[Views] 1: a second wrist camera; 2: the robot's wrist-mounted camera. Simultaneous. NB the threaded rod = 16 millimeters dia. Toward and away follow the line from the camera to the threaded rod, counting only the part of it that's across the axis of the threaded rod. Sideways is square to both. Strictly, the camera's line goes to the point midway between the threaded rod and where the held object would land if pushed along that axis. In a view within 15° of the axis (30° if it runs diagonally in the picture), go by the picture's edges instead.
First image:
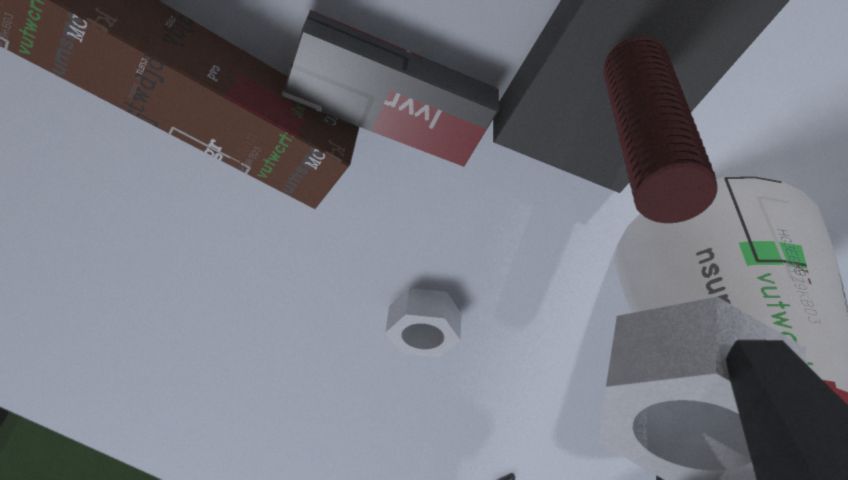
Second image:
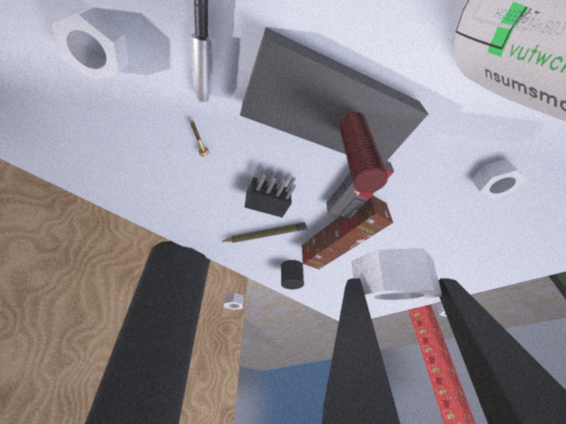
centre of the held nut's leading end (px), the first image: [698, 360]
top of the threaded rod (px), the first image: [676, 196]
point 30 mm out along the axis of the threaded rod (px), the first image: [714, 318]
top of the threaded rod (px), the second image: [371, 181]
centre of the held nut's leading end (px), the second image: [391, 259]
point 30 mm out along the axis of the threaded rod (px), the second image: [388, 234]
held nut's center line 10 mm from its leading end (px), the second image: [396, 286]
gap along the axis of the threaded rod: 0.0383 m
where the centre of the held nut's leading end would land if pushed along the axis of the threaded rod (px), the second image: [369, 188]
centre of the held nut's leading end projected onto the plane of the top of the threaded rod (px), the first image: [653, 196]
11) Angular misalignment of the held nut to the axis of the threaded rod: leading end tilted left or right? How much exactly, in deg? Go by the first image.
right, 13°
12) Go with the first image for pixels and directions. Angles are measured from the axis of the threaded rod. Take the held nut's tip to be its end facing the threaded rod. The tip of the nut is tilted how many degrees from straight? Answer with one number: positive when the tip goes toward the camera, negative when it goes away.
-7°
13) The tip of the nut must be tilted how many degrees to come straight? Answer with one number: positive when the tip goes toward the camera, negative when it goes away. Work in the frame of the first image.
+7°
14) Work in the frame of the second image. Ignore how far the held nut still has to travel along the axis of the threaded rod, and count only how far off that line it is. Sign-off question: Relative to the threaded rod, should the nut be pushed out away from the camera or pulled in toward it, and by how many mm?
In toward the camera, 4.0 mm
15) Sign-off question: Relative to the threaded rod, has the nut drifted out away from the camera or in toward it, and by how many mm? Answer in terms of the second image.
Out away from the camera, 4.0 mm
